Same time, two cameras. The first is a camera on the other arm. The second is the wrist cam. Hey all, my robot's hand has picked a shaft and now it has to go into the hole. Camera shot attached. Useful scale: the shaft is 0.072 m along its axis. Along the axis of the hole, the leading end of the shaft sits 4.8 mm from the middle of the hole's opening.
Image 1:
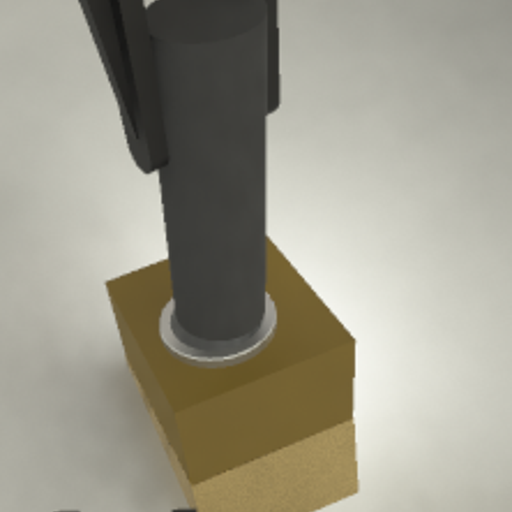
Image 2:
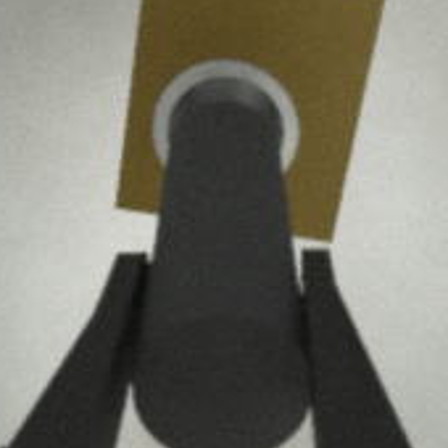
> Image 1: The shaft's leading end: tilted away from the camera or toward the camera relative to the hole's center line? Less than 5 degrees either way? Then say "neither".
neither
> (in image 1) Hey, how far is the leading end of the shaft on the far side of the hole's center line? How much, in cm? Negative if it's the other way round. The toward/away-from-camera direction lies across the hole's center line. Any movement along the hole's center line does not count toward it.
-0.23
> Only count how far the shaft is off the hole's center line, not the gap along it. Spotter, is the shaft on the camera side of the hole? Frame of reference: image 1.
Yes
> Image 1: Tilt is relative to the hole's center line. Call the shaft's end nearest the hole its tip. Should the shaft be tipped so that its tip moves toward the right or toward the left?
Its tip should move toward the right.
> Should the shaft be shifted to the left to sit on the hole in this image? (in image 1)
Yes
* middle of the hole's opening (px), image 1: (216, 316)
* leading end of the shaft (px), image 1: (220, 308)
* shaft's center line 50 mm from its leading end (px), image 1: (209, 127)
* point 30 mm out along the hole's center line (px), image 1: (202, 220)
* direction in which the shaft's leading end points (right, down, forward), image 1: [0.11, 0.64, 0.76]
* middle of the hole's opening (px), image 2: (225, 133)
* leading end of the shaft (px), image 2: (224, 153)
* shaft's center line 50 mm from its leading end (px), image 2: (223, 291)
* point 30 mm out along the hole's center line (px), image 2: (218, 190)
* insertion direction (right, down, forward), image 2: [0.01, -0.31, 0.95]
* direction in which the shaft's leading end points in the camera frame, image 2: [-0.03, -0.37, 0.93]
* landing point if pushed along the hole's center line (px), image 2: (225, 144)
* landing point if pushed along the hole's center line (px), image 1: (222, 321)
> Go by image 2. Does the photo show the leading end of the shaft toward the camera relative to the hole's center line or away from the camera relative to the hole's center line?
away
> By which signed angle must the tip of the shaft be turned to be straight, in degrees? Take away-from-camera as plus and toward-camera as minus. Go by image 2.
+3.1°
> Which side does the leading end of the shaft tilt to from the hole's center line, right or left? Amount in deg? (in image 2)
left, 2.7 degrees
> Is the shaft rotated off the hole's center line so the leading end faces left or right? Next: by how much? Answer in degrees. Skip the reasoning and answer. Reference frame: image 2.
left, 2.7 degrees
